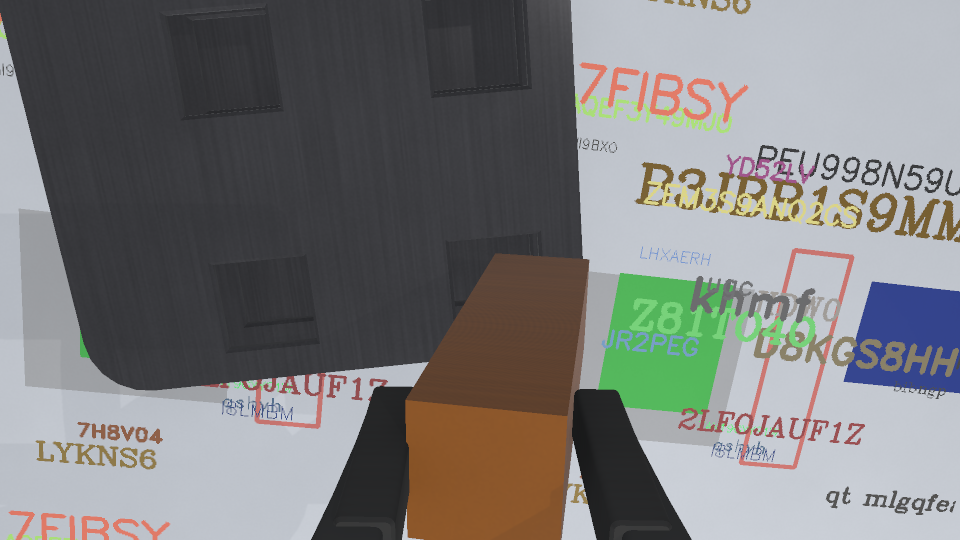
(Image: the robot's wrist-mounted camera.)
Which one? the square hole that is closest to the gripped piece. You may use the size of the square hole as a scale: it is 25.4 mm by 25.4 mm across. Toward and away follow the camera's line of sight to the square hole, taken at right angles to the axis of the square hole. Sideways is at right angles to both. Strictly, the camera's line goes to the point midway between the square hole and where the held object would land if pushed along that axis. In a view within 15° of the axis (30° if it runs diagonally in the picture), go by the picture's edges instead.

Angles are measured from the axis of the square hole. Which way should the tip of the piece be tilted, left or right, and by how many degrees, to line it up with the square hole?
Left, 13 degrees
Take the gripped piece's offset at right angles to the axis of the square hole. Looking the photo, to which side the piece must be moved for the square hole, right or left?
Left
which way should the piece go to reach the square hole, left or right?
left
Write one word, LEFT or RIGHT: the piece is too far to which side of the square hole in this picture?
RIGHT
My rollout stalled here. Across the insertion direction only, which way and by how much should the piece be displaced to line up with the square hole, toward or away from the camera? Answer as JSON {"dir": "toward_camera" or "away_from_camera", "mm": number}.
{"dir": "toward_camera", "mm": 5}
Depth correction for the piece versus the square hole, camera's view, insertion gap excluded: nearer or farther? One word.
nearer
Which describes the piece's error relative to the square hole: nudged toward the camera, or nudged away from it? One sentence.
It's nudged away from the camera.
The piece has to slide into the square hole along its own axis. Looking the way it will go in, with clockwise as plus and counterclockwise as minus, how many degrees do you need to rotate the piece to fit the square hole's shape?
-6°
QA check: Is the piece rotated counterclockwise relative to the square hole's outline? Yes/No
No
